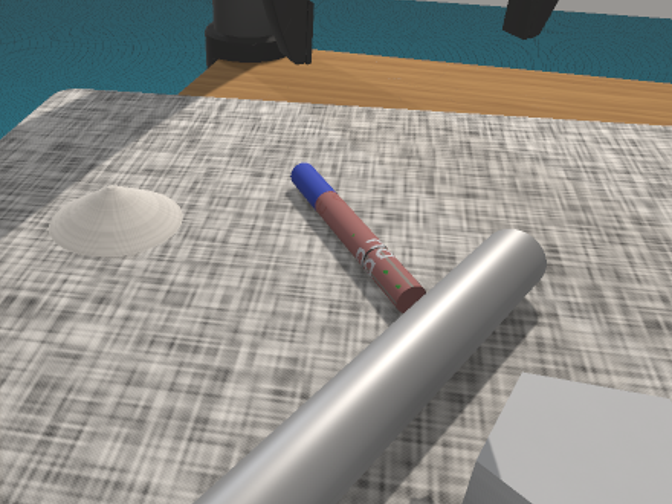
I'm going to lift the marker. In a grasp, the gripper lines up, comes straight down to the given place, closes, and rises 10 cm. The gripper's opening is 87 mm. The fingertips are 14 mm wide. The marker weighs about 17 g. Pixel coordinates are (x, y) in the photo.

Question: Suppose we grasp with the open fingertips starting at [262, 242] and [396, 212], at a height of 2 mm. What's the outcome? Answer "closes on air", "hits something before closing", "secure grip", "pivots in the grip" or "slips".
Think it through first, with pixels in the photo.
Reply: Way in: clear.
The fingers overlap it by 14 mm from their tips.
Width at the pads: 15 mm
Once gripped, the pads press on it head-on.
Weight: about 17 g
Center of mass: [348, 227], 14 mm horizontally from the middle of where it's gripped
The pads can hold that.
Answer: secure grip
